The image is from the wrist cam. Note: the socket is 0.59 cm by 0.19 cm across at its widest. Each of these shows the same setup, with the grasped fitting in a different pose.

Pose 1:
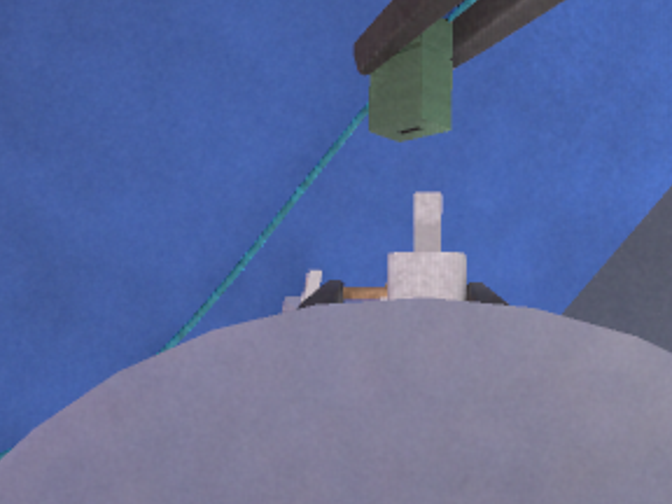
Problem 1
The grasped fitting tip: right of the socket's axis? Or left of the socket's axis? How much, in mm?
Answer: right, 4 mm
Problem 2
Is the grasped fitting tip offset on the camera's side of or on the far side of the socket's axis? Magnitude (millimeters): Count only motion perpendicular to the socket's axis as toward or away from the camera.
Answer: far side, 7 mm
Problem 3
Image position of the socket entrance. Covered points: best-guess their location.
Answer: (409, 130)
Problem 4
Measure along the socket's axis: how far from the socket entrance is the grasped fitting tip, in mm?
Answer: 12 mm

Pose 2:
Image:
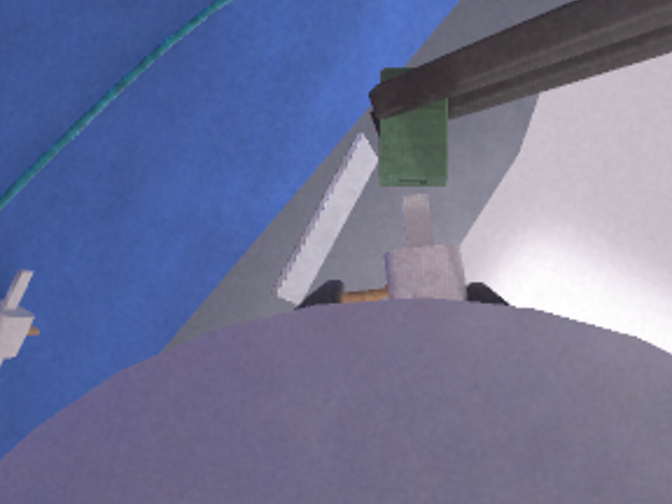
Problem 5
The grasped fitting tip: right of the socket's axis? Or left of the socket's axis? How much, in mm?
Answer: 0 mm
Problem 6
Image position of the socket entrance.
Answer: (412, 181)
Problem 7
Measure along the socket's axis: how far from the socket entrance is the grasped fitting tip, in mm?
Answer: 3 mm
